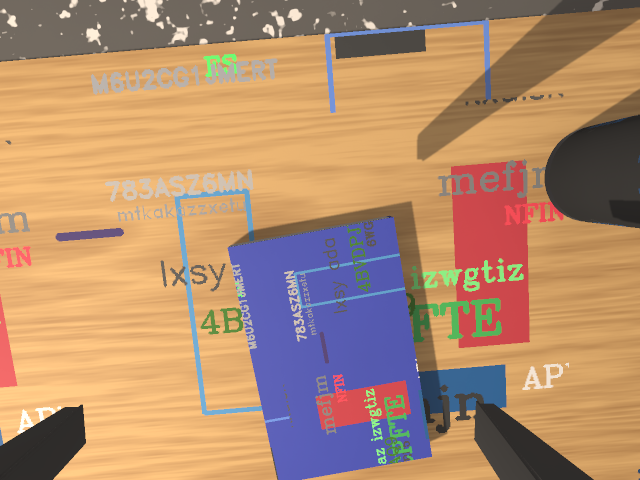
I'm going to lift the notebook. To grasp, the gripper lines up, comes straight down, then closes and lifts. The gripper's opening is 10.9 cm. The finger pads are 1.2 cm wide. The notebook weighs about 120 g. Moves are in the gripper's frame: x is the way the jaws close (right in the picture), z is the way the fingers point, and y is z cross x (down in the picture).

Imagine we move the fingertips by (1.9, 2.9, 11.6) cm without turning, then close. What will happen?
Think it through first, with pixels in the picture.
Open fingertips: (237, 353) and (426, 351)
Their height above the table: 0.5 cm
Way in: clear.
The fingers overlap it by 0.7 cm from their tips.
Width at the pads: 9.3 cm
Once gripped, the pads press on it about 10° from head-on.
Weight: about 120 g
Center of mass: (333, 351), 0.1 cm horizontally from the middle of where it's gripped
The pads can hold that.
Answer: It's held firmly, and lifts cleanly.

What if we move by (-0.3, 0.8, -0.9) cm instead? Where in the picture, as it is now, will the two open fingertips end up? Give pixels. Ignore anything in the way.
(55, 476) and (477, 471)
